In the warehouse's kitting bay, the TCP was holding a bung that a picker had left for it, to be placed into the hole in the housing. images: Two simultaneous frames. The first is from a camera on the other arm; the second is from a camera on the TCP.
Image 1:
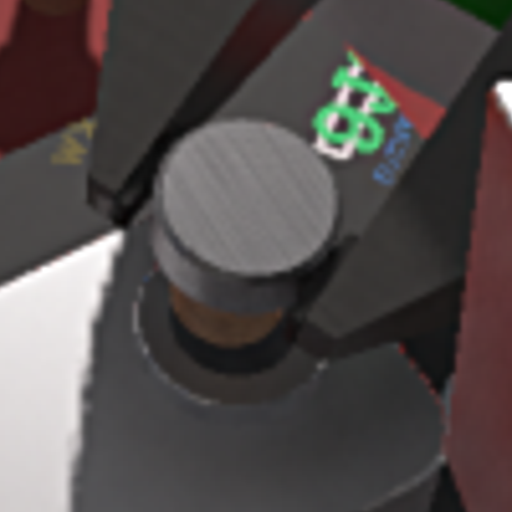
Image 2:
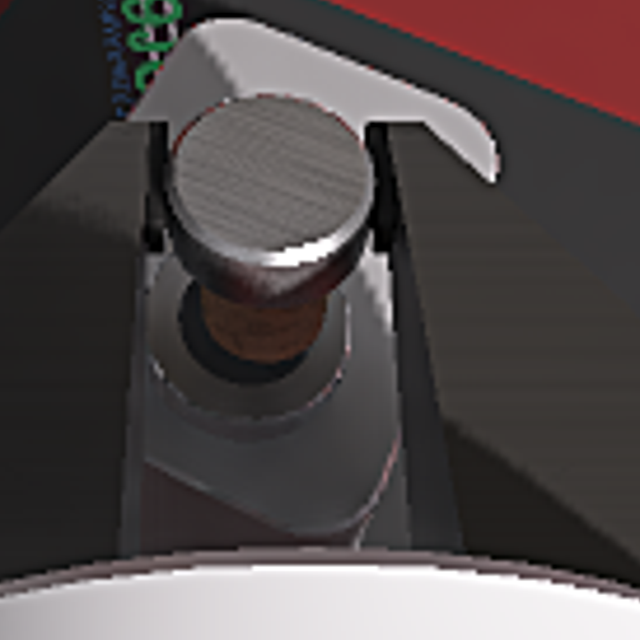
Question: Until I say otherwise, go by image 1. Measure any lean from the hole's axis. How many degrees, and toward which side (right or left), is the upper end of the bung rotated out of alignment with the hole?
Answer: 3° to the right
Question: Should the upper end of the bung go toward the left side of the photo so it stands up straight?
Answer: Yes
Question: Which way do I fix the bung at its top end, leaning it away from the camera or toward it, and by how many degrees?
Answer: Away from the camera, 5°
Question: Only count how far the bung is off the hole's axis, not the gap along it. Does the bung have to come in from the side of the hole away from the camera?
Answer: Yes
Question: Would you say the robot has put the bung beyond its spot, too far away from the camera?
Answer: Yes
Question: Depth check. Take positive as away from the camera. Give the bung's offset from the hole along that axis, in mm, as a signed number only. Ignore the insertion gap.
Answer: +1.1
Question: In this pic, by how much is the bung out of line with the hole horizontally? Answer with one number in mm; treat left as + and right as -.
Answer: +1.2 mm
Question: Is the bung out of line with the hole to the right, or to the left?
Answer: left
